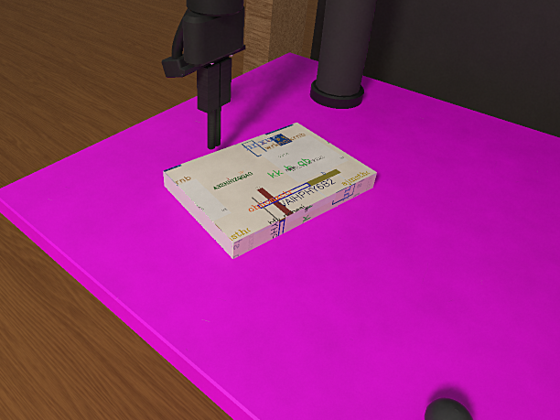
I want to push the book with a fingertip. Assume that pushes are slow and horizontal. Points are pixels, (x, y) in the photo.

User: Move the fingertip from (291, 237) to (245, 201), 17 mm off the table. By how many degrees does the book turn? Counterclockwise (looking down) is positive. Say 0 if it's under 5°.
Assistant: -20
